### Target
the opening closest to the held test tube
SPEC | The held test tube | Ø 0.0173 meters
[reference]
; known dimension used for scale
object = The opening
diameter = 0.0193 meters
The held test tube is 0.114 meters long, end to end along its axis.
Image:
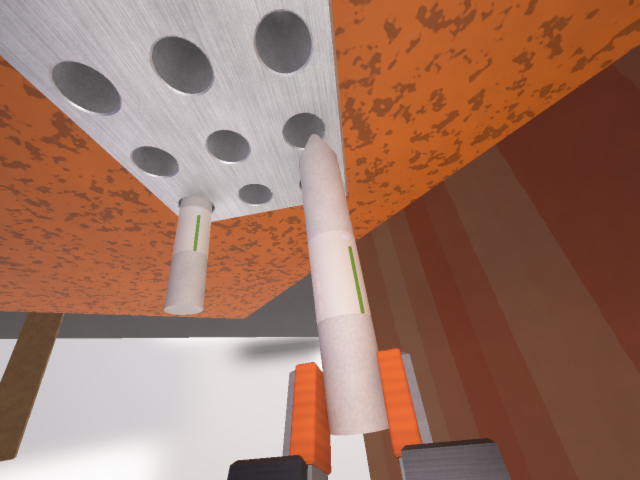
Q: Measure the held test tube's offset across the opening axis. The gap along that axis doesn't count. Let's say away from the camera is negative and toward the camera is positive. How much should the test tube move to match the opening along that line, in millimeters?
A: +2.7 mm

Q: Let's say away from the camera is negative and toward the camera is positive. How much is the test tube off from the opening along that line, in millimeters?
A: -2.7 mm

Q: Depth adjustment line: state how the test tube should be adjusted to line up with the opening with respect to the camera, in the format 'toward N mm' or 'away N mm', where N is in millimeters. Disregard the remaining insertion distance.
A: toward 2.7 mm

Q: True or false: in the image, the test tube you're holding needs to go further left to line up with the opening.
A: True
